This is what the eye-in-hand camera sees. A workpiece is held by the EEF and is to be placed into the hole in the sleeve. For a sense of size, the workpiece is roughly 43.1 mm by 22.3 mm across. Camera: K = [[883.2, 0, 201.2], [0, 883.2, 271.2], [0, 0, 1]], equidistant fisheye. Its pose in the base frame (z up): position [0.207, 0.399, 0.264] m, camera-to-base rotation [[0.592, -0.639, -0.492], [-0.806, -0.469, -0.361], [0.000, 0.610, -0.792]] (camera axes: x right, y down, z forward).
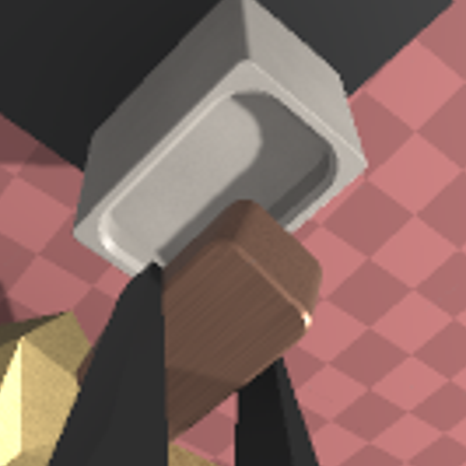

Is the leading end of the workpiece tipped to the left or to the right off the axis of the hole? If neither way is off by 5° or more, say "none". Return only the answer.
Right
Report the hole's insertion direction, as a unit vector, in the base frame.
[0.00, 0.00, -1.00]
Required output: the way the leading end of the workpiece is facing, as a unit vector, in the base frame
[-0.03, -0.31, -0.95]
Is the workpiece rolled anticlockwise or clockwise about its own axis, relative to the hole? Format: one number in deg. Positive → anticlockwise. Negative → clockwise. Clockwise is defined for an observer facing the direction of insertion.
+0.8
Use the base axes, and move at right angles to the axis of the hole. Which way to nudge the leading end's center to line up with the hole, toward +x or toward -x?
+x
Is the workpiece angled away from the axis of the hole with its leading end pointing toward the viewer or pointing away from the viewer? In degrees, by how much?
Away, 12.6°
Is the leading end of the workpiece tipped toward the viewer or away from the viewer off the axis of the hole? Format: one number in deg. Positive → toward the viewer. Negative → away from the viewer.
-12.6
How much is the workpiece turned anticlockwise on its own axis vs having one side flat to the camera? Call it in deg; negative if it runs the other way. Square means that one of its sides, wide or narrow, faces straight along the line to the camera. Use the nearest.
-19.6
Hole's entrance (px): (215, 199)
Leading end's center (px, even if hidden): (211, 301)
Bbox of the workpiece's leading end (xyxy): [106, 194, 326, 395]
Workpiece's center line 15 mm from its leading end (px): (192, 339)
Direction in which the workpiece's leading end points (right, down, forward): [0.23, -0.42, 0.88]
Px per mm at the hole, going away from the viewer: 3.8
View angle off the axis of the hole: 33.0°
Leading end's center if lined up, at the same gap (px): (218, 295)
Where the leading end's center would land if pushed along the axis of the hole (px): (210, 205)
